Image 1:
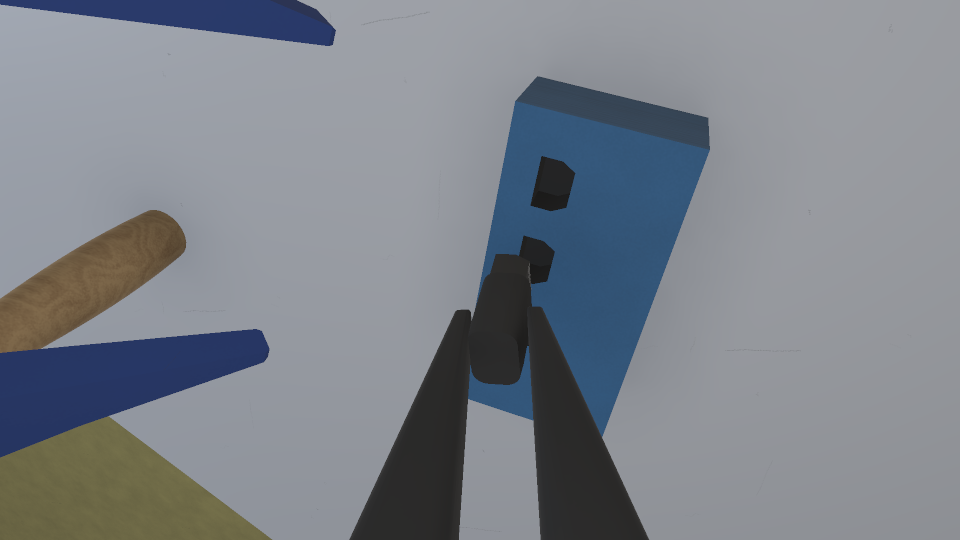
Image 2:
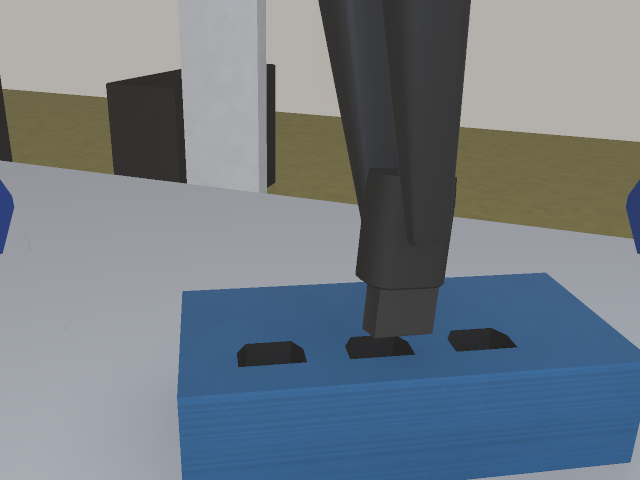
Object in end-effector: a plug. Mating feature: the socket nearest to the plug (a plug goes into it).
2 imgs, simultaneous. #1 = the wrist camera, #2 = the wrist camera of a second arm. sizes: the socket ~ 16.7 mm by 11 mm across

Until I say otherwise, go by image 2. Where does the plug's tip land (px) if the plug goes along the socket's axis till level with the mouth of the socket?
x=391, y=354
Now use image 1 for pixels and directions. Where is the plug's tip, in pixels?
x=514, y=274
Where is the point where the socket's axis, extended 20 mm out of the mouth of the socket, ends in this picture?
x=520, y=293
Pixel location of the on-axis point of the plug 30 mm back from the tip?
x=499, y=337
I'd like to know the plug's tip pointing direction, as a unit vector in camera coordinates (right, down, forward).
[0.18, -0.59, 0.79]
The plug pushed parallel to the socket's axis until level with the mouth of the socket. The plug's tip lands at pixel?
x=519, y=263
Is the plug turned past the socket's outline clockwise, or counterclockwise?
counterclockwise
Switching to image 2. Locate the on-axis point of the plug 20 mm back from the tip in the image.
x=403, y=250
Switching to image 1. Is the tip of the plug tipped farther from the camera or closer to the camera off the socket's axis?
closer
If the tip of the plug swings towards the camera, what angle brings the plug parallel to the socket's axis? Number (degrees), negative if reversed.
-4.2
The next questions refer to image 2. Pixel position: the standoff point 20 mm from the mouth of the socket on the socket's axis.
x=381, y=274
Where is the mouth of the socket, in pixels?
x=377, y=345
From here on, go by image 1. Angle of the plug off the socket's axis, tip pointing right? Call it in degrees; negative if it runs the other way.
-7.4
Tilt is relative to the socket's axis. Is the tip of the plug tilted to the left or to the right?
The tip is tilted to the left.
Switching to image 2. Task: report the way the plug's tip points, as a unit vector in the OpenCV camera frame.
[-0.09, 0.97, 0.23]
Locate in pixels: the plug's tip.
x=393, y=328
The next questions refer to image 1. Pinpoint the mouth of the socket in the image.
x=534, y=262
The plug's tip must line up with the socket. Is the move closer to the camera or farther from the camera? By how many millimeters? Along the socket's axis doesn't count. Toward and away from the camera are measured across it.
closer, 3 mm
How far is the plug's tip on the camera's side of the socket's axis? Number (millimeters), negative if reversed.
-3
